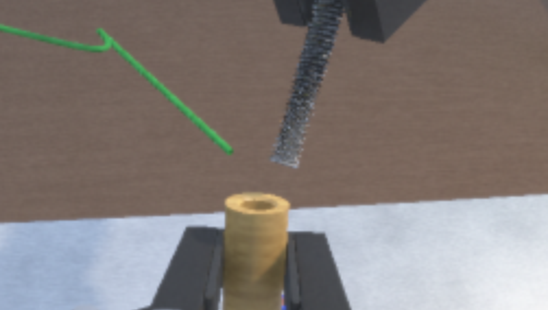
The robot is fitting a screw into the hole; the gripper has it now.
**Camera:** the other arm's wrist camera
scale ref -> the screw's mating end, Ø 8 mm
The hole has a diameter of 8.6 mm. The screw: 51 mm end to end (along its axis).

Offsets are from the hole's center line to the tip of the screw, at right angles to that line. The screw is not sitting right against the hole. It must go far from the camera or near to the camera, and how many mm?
Near to the camera, by 7.0 mm.
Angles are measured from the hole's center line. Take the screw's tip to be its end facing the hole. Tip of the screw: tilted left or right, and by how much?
Left by 13°
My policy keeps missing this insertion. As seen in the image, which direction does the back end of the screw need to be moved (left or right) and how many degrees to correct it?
Left, 13 degrees
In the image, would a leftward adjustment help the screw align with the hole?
Yes
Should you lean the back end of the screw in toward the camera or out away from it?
toward
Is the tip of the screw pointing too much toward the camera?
Yes
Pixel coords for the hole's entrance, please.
(257, 203)
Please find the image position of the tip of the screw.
(282, 163)
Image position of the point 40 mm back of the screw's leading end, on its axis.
(329, 8)
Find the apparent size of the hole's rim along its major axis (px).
35 px
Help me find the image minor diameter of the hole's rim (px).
12 px
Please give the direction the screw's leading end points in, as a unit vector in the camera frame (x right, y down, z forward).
[-0.29, 0.95, 0.10]
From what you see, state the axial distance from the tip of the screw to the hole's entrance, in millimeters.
8.3 mm
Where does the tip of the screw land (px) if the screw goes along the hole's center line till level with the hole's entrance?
(280, 195)
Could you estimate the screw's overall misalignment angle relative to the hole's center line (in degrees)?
17 degrees
